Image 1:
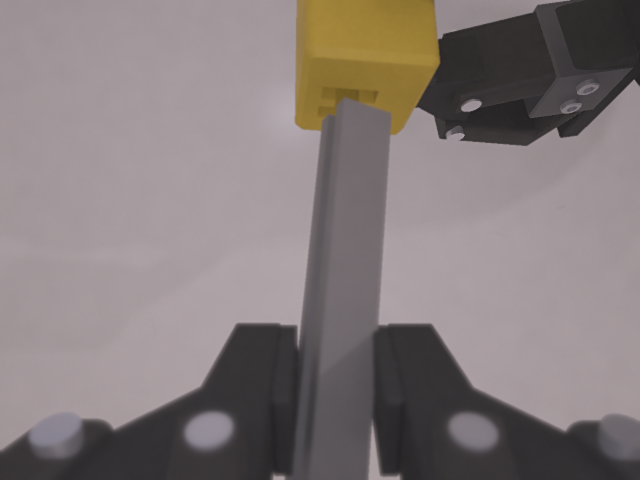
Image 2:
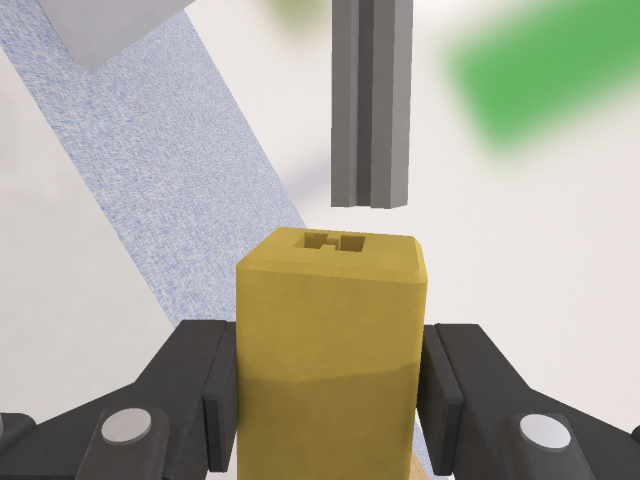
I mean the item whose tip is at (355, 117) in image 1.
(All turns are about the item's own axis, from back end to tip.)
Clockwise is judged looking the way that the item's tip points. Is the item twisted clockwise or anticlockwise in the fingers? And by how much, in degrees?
23.8° clockwise
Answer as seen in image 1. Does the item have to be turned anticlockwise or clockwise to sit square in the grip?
anticlockwise
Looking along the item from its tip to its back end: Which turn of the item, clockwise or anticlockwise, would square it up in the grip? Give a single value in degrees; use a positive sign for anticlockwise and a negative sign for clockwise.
-23.8
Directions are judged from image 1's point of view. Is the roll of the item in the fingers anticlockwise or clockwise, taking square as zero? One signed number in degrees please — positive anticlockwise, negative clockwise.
-23.8
